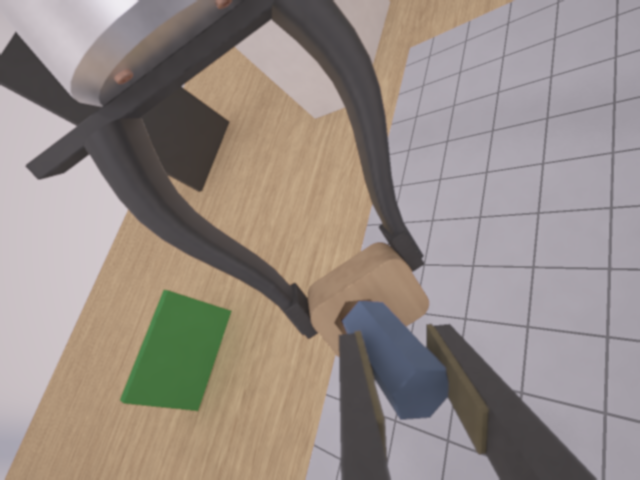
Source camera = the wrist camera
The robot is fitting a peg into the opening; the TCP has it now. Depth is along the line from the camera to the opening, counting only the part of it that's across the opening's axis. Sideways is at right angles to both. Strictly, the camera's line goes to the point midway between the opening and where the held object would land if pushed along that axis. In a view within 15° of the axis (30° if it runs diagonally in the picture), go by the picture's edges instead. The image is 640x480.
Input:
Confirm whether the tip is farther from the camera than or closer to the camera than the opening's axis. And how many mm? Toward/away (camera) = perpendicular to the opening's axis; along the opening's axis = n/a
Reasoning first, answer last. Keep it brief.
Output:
Tip at [365, 321], opening at [358, 320]
Gap along the axis ≈ 13.4 mm
Pushed straight in, it lands at [358, 303]
Its miss has a component of 15.8 px closer to the camera
Scale that way ≈ 2.36 px/mm
Offset = 15.8 / 2.36 = 6.7 mm
So: 6.7 mm closer
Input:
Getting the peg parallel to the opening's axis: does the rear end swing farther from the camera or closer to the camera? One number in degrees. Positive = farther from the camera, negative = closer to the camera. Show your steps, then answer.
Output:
Tip at [365, 321]
30 mm back along its center line: [410, 378]
If it were straight, that would be at [390, 378]
The difference has a component of 8.8 px farther from the camera
At about 3.13 px/mm, that's 8.8 / 3.13 = 2.8 mm
Its rear end leans asin(2.8 / 30) = 5° that way, so its tip points closer to the camera
So: -5
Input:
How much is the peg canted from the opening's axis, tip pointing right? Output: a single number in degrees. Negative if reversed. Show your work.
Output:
Tip at [365, 321]
30 mm back along its center line: [410, 378]
If it were straight, that would be at [390, 378]
The difference has a component of 18.0 px right
At about 3.81 px/mm, that's 18.0 / 3.81 = 4.7 mm
Its rear end leans asin(4.7 / 30) = 9° that way, so its tip points left
So: -9
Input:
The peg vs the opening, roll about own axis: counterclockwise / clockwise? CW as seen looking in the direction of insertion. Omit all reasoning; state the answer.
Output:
Clockwise
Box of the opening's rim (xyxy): [335, 299, 382, 340]
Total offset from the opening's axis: 7.1 mm
